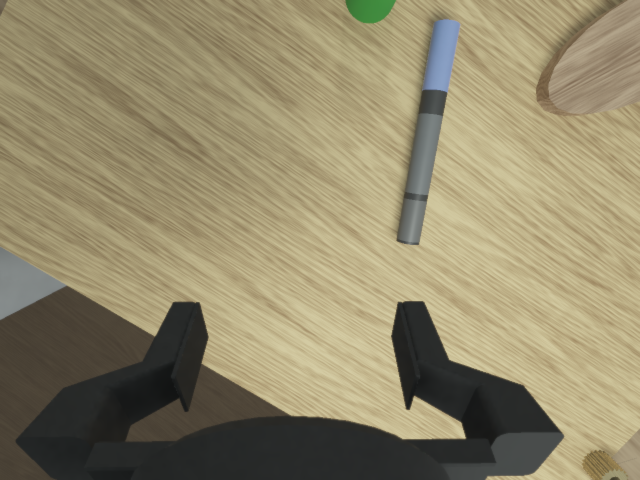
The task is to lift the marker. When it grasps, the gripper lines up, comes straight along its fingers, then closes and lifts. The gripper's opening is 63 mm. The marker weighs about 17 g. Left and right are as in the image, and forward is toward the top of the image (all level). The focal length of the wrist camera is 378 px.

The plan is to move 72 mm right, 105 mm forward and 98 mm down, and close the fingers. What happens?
The fingers miss it, and close on air.

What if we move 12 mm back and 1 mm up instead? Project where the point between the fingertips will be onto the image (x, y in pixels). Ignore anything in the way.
[300, 354]

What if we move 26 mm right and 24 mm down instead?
[368, 294]
